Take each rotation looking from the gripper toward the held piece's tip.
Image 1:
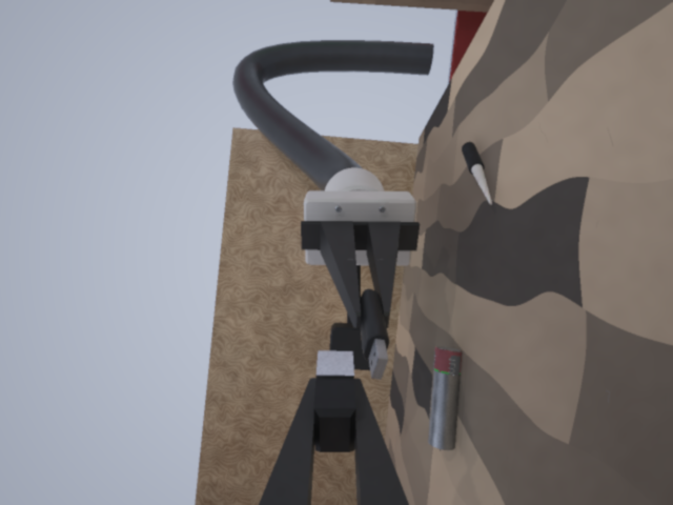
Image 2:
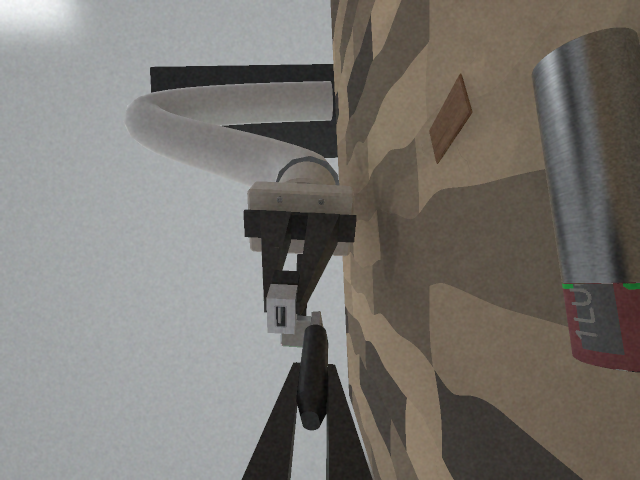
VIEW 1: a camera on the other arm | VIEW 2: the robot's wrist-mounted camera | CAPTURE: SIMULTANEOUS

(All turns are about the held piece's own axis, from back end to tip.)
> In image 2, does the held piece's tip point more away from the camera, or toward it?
Away
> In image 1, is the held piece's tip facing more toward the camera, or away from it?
Toward
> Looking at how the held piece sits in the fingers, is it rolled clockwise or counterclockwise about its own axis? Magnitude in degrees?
Counterclockwise, 10.8°
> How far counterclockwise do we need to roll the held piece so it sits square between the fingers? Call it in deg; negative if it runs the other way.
-10.8
